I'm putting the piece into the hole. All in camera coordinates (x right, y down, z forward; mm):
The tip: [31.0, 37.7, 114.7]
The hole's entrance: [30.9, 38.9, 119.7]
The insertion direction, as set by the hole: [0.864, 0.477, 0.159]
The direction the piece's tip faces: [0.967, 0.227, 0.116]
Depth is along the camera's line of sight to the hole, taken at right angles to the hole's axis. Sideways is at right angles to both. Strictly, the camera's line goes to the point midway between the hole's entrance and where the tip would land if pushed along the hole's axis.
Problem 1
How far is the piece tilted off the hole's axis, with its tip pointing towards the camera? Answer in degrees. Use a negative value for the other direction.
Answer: 5

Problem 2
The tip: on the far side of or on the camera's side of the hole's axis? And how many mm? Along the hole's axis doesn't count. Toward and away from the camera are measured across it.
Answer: 5 mm to the camera's side

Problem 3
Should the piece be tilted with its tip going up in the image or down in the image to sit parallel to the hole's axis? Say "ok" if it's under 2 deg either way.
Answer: Down
